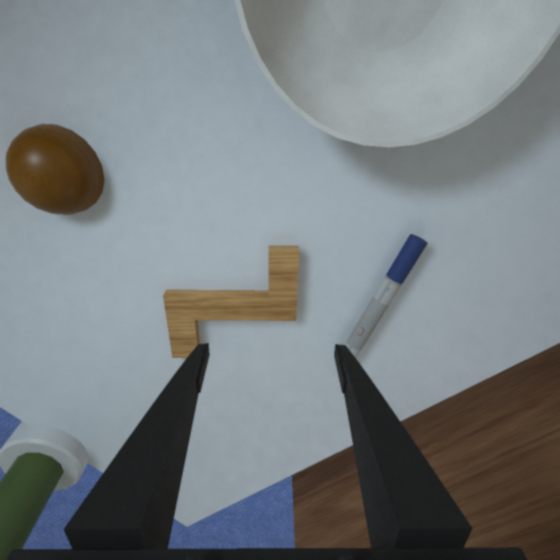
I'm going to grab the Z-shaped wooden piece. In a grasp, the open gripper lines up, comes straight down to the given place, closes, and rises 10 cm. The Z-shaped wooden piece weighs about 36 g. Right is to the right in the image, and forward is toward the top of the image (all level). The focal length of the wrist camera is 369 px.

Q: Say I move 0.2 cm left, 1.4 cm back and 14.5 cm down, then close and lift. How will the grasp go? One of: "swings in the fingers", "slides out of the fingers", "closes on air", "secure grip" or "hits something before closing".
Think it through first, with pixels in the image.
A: Open fingertips: [236, 250] and [305, 251]
Their height above the table: 1.4 cm
Way in: clear.
Between the pads: nothing. They close 0.2 cm short of it.
Answer: closes on air

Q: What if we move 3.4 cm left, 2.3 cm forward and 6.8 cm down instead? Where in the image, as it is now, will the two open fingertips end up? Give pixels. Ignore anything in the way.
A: [166, 245] and [262, 246]

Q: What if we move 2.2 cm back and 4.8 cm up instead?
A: [194, 478] and [348, 478]

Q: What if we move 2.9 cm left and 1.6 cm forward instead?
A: [138, 320] and [269, 321]

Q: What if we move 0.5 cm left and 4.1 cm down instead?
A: [212, 302] and [315, 303]

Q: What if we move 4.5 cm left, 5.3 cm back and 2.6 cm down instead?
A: [148, 393] and [245, 394]

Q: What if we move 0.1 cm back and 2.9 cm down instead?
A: [218, 315] and [326, 316]

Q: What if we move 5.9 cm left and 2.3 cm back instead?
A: [91, 387] and [210, 387]
